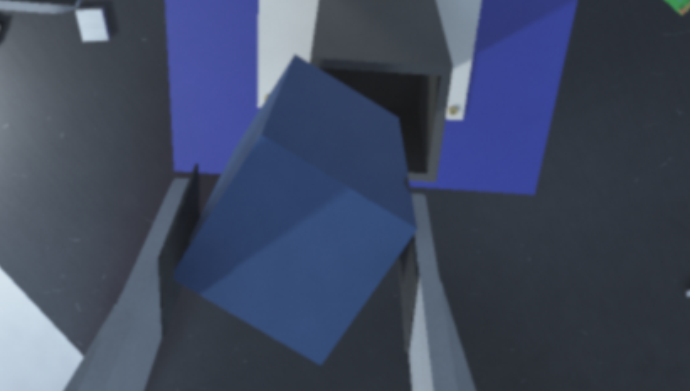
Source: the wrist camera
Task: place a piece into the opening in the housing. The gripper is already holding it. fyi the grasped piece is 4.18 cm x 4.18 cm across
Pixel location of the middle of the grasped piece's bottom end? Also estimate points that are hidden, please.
[314, 135]
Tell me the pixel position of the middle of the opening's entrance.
[375, 122]
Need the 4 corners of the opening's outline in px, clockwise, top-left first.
[320, 67], [441, 75], [427, 174], [315, 166]
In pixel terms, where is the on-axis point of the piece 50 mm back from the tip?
[302, 198]
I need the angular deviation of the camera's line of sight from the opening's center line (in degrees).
33 deg
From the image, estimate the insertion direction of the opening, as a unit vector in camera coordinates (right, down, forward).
[0.03, -0.41, 0.91]
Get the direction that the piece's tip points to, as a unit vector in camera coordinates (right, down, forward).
[0.03, -0.18, 0.98]
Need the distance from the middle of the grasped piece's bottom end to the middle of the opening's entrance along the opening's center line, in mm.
18.6 mm
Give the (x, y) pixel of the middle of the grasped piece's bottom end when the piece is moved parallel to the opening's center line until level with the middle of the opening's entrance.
[317, 106]
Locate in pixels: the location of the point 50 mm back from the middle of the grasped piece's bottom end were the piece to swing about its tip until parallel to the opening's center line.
[303, 236]
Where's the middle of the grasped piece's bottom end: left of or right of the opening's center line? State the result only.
left
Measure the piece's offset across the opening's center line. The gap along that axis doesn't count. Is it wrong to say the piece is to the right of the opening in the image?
Yes
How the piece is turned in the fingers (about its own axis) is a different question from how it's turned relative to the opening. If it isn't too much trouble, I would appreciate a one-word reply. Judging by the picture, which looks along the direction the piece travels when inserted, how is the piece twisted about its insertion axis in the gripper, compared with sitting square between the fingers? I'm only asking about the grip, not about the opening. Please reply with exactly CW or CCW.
CW
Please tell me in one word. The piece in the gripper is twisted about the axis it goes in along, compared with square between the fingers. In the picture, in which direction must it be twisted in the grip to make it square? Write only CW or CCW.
CCW
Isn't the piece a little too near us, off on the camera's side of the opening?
Yes
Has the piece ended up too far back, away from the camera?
No
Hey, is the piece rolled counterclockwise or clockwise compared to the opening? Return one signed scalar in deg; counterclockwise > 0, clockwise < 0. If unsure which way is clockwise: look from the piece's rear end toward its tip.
-28
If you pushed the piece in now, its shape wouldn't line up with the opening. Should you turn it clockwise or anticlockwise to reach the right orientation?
Turn it anticlockwise.
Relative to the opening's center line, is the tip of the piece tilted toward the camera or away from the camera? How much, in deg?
away, 14 deg
